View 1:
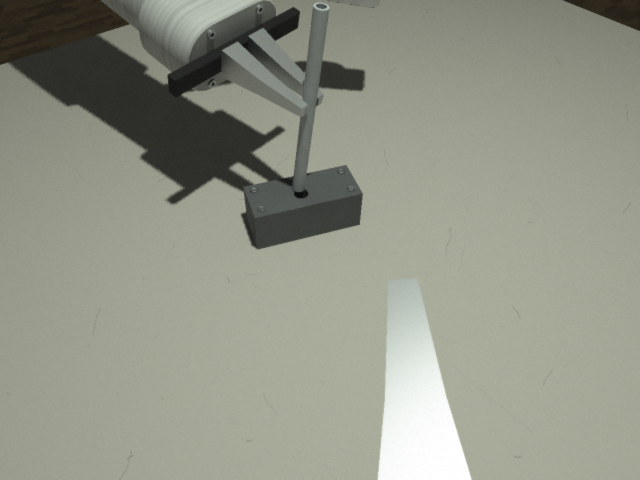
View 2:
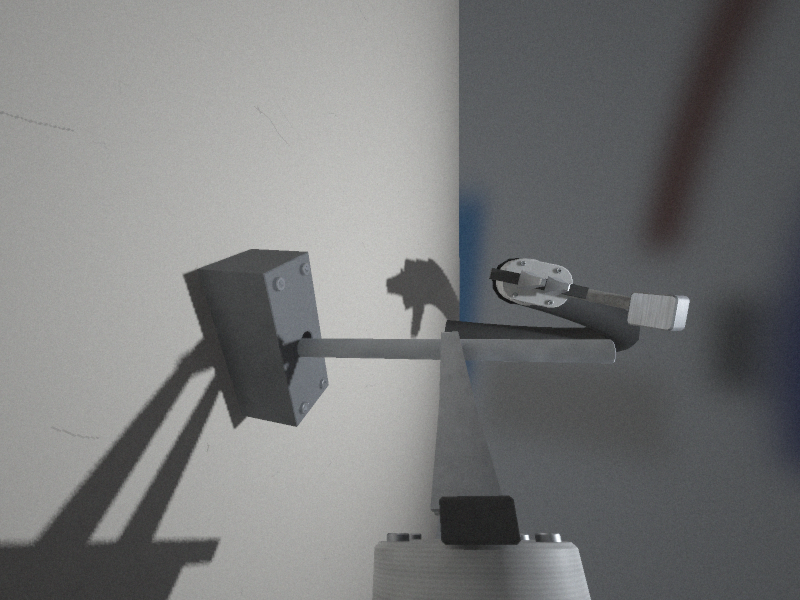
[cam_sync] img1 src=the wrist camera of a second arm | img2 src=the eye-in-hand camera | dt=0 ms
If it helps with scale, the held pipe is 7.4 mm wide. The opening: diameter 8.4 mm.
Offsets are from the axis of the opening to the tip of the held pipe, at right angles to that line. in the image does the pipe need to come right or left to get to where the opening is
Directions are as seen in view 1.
right
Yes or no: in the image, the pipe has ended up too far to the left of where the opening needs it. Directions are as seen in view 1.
Yes
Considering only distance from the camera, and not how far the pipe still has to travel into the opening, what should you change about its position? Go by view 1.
Move it closer to the camera
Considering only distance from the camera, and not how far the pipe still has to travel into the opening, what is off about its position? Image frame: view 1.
It is too far from the camera
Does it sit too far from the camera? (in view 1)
Yes.
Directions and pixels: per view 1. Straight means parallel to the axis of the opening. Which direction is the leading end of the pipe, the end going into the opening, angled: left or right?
left
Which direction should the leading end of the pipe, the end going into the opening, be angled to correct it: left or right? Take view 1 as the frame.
right
